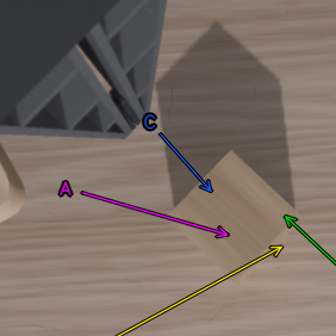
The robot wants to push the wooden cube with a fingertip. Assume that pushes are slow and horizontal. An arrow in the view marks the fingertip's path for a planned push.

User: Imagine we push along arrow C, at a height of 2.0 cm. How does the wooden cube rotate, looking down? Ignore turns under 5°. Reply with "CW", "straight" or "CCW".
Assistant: straight
